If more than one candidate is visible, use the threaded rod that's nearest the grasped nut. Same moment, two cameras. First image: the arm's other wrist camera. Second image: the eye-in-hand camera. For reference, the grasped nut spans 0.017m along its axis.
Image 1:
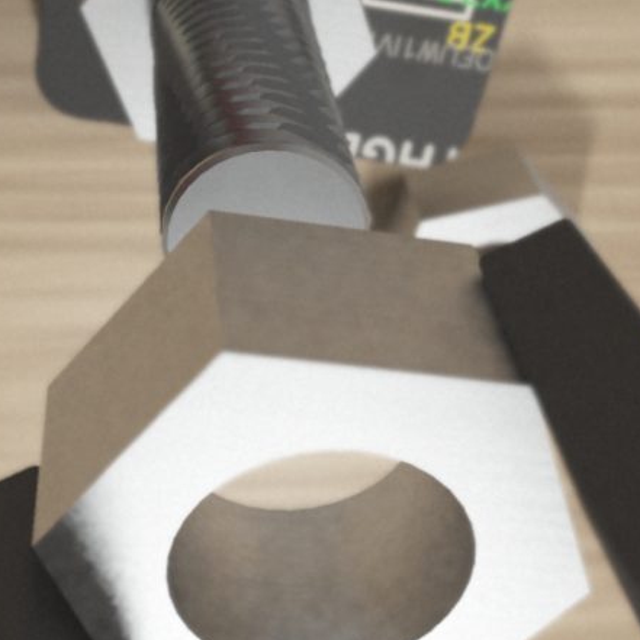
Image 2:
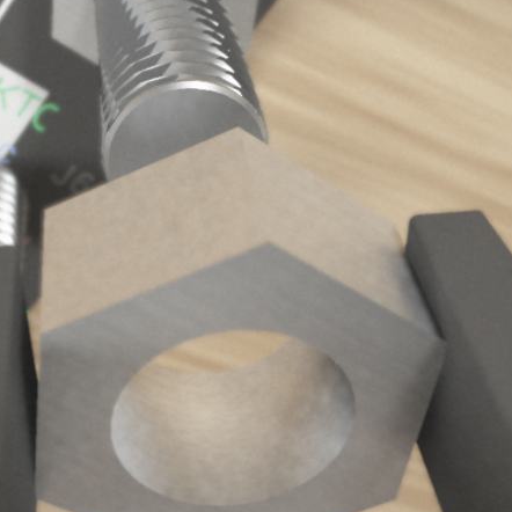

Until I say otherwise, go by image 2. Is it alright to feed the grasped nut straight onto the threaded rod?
Yes. It's lined up and straight, so slide it straight on.
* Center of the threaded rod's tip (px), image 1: [266, 241]
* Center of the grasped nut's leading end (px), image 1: [295, 409]
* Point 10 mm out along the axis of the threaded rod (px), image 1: [276, 300]
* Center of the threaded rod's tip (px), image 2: [187, 158]
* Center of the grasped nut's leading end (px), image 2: [211, 295]
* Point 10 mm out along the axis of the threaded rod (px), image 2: [195, 206]
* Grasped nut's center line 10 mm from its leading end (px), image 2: [223, 366]
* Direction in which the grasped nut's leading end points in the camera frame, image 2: [-0.08, -0.59, 0.80]
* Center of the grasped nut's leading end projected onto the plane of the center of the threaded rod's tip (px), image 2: [187, 159]
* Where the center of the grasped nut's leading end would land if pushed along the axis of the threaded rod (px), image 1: [266, 240]
